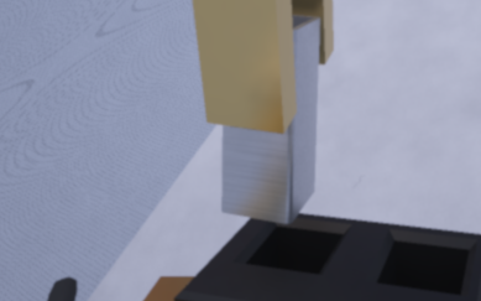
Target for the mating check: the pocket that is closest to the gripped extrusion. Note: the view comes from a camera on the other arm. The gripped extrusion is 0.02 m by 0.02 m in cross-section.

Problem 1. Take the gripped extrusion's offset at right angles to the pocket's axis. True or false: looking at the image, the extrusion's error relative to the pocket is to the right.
False
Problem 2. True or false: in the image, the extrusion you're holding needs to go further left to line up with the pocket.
False
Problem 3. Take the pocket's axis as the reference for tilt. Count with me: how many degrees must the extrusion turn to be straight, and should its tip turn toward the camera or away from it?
2 degrees, toward the camera.
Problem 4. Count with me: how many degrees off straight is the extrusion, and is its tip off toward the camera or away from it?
2 degrees, away from the camera.
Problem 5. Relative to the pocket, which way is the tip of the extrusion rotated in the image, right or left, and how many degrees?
Left, 4 degrees
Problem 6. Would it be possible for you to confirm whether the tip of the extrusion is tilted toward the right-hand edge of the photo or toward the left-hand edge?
It is tilted toward the left-hand edge.
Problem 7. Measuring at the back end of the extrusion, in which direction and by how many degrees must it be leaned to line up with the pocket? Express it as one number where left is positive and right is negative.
+4°
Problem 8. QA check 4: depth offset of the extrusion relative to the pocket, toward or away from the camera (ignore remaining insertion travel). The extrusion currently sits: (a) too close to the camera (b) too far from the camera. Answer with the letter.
b
